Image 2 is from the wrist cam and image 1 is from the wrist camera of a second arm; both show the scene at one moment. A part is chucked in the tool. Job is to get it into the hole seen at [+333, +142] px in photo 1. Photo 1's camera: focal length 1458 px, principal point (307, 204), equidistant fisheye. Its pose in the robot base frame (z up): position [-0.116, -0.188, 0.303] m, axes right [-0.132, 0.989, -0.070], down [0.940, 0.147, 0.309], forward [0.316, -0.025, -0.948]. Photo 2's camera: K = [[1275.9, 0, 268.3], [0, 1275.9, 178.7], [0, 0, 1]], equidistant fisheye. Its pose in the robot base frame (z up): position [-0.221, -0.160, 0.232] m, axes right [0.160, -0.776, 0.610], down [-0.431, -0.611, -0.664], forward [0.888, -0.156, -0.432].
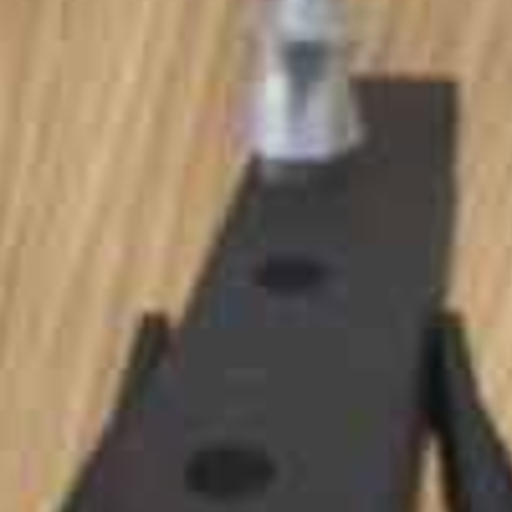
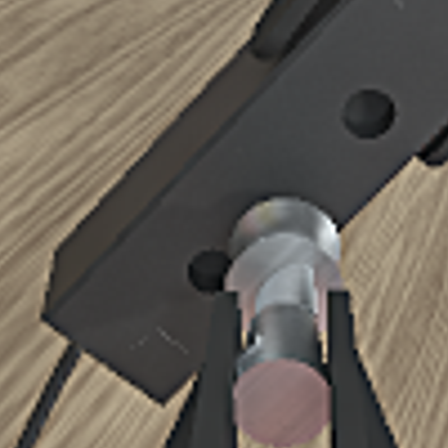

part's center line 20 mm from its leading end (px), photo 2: (284, 298)
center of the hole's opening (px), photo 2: (213, 272)
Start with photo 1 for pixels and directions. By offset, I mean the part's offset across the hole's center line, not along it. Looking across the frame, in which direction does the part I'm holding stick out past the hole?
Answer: To the left.
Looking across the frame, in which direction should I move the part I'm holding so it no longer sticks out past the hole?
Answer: To the right.
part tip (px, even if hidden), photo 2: (285, 233)
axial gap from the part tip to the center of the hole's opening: 0.0012 m
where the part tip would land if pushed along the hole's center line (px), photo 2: (285, 229)
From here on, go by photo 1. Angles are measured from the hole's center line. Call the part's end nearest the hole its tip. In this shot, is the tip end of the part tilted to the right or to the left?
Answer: It's tilted to the left.
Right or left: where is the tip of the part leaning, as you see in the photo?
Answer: left
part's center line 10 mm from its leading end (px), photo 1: (297, 88)
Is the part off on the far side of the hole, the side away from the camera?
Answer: No
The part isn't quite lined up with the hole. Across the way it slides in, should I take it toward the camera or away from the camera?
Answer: away
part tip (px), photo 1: (291, 174)
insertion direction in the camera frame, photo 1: [0.02, 0.89, 0.45]
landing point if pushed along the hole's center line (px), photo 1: (291, 184)
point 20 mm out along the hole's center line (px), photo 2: (215, 347)
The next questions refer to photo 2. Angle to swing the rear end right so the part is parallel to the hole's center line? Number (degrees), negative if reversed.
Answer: 4
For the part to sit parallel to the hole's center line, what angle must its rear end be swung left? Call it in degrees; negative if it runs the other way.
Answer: -4
